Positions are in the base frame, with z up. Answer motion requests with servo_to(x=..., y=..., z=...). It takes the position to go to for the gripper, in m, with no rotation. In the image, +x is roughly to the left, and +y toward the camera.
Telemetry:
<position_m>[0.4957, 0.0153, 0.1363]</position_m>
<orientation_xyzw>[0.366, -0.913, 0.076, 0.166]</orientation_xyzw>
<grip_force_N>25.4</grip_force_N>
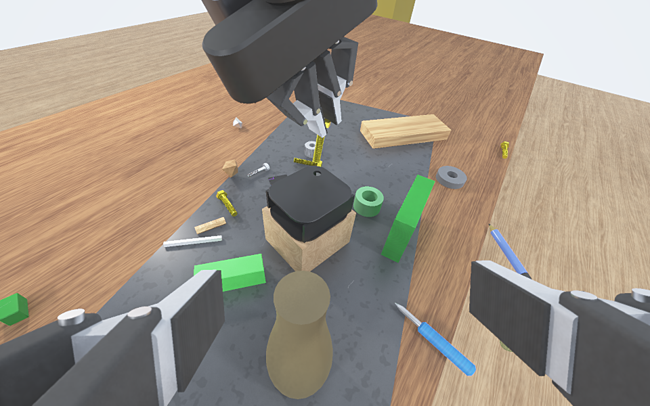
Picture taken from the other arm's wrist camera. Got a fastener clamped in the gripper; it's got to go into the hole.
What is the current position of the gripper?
[0.4957, 0.0153, 0.1363]
